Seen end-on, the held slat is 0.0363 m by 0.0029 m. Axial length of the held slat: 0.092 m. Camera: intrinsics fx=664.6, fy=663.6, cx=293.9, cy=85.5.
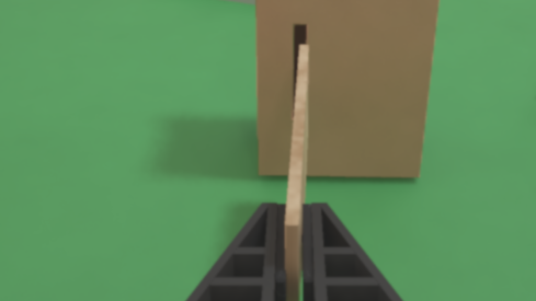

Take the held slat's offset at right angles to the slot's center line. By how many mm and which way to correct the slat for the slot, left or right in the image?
1.5 mm left
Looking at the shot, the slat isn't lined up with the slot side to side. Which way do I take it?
Left
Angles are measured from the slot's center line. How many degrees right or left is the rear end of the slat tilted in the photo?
2° left.
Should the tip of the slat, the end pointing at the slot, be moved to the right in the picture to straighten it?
No
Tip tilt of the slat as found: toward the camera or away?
As found, the tip is tilted 2° toward the camera.
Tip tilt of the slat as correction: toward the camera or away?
As correction, the tip should be tilted 2° away from the camera.
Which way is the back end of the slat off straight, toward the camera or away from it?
Away from the camera, by 2°.
